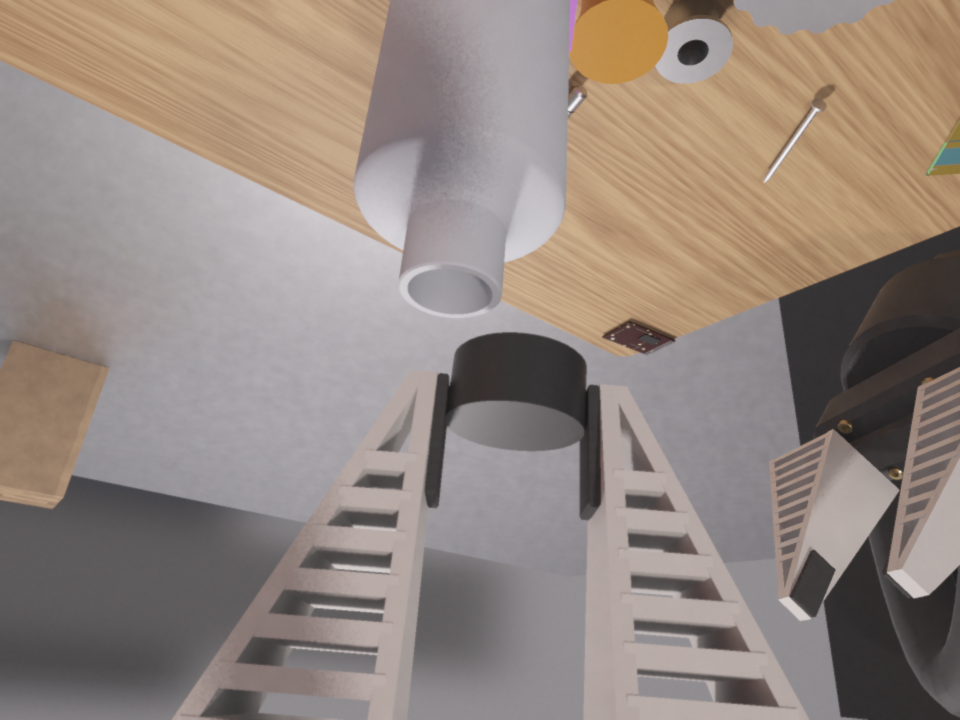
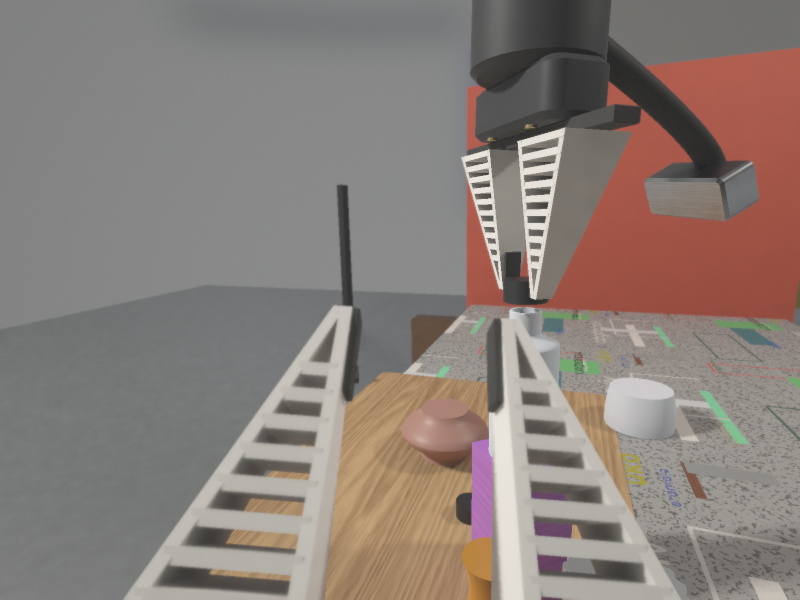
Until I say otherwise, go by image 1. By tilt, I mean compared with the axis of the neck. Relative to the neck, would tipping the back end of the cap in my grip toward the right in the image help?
Yes
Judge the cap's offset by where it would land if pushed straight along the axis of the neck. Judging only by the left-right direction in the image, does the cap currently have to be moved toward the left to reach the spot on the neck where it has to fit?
Yes
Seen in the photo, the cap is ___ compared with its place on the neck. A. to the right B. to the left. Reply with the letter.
A
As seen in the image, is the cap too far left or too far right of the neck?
Too far right
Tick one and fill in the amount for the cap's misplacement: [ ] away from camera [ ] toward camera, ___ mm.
Away from camera, 7.7 mm
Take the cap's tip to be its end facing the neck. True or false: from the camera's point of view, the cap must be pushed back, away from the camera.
False
